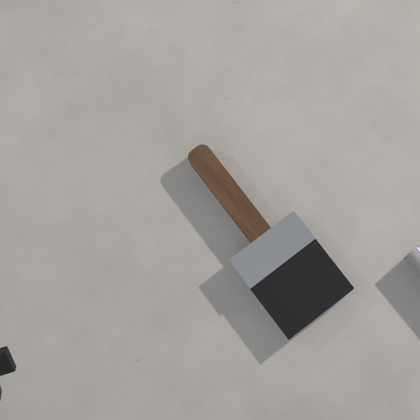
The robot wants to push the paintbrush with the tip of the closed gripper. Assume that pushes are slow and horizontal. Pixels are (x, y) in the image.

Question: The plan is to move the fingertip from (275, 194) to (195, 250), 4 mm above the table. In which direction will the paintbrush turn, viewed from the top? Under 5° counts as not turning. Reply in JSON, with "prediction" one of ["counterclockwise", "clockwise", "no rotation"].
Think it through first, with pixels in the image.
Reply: In the image, it goes mostly left.
The center of mass is at (270, 247).
The push's line passes above the center of mass.
Pushing left, above the center of mass, turns it counterclockwise.
Answer: {"prediction": "counterclockwise"}
